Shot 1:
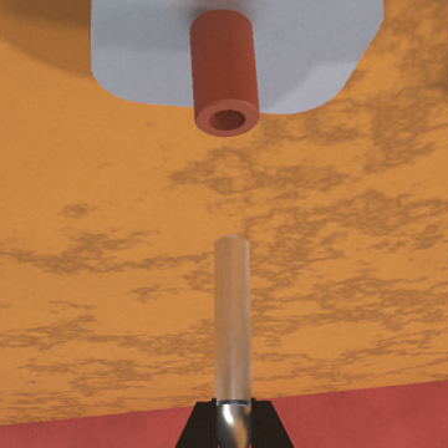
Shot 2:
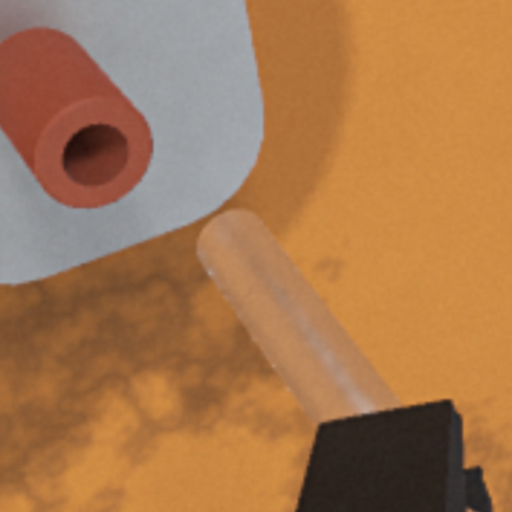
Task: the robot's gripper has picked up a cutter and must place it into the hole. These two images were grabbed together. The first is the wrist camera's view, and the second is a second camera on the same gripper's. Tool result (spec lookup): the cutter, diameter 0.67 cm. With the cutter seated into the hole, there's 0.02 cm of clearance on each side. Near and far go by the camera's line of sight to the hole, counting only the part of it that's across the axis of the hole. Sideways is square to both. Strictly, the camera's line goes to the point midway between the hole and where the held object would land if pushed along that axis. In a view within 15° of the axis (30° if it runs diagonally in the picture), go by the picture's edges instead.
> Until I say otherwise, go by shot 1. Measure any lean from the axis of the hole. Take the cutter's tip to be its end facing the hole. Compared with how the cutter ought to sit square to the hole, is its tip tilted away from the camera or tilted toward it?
Away from the camera
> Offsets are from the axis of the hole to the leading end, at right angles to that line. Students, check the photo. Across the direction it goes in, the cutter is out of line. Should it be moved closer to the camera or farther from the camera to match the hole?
Closer
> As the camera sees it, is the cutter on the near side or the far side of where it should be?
the far side
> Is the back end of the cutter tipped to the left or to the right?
left
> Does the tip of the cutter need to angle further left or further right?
Further left
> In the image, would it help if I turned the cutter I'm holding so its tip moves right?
No
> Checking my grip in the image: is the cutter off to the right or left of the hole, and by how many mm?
Left, 0.8 mm
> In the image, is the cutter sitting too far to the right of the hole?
No
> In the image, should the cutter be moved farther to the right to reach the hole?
Yes
